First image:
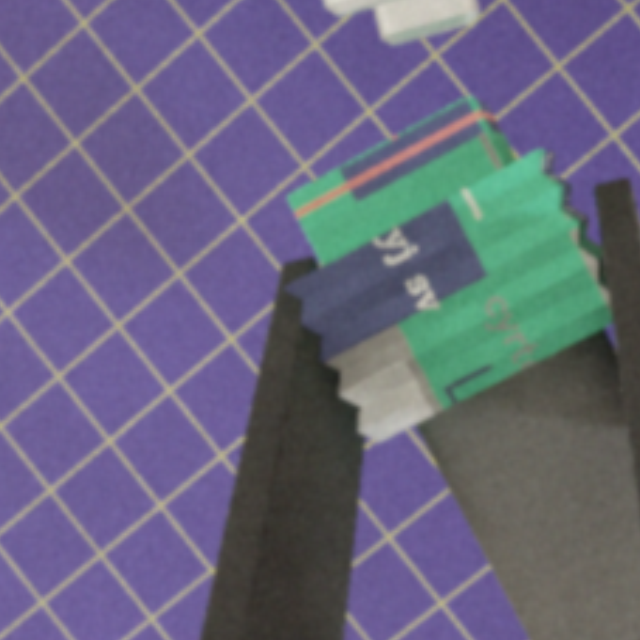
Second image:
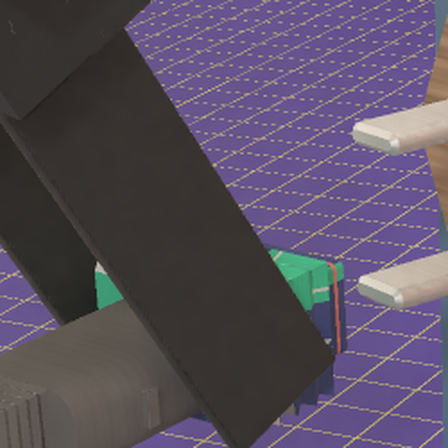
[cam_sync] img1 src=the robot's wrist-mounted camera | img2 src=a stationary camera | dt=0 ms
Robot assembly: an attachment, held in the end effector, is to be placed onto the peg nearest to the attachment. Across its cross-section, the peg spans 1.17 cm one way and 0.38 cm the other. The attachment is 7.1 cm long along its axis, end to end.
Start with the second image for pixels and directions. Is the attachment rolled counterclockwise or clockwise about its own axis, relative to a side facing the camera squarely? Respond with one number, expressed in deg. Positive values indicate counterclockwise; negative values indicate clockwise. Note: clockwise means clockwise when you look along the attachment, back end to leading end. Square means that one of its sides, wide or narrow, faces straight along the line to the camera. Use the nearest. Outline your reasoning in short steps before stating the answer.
Across its leading end, its midline runs from x=286, y=247 to x=292, y=337
Square to the camera, that would run from x=268, y=249 to x=310, y=336
So it's rolled about 30° clockwise
Answer: -30
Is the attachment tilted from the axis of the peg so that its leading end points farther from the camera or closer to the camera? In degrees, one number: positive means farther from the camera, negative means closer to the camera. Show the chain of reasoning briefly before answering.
If it were straight, the attachment would be seen about 57° from end-on
It's seen about 45° from end-on
Its back end leans 57 - 45 = 12° closer to the camera, so its leading end points farther from the camera
Answer: 12
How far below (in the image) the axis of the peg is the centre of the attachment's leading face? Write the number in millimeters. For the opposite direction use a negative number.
-4.2
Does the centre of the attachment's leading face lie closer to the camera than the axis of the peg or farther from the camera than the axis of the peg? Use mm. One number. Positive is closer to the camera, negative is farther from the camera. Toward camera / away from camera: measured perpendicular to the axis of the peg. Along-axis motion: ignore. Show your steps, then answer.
The second image: leading end at x=289, y=292, peg at x=375, y=294
The first image: leading end at x=389, y=147, peg at x=432, y=33
Let g be the gap along the axis, d the offset away from the second image's camera, and s the offset downward in the second image
s ≈ -4.2 mm
In the second image it looks 13.2 mm out along the axis: 0.82 g + 0.57 d = 13.2
In the first image it looks -7.9 mm across the axis (right is positive): -0.85 d + 0.53 s = -7.9
Solving: g = 11.5 mm, d = 6.7 mm
Answer: -6.7
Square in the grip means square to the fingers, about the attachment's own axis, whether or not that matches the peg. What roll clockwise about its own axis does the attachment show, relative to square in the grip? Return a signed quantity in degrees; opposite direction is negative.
0
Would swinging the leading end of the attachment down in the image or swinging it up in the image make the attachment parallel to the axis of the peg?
down
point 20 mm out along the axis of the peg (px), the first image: x=474, y=203
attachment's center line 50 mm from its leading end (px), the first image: x=592, y=529
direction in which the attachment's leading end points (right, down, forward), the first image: [-0.47, -0.88, -0.03]
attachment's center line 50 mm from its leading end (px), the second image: x=71, y=397
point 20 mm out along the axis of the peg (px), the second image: x=274, y=324
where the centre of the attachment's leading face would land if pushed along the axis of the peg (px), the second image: x=346, y=276
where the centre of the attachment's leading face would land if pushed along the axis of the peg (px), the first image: x=365, y=50
